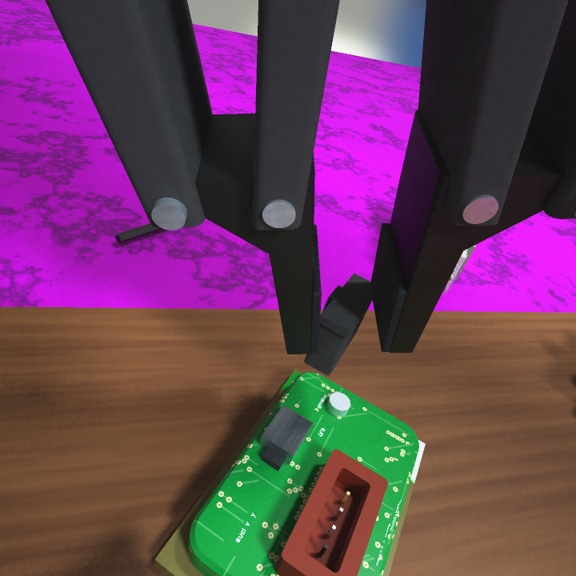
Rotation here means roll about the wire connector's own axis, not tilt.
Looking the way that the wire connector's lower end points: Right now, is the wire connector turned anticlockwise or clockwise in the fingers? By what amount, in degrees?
clockwise, 28°

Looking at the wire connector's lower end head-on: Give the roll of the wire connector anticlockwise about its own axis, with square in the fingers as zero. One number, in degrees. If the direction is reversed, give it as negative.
28

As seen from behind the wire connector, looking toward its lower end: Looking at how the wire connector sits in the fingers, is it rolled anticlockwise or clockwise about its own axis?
clockwise

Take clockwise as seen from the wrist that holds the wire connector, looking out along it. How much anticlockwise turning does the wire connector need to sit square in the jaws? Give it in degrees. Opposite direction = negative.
28
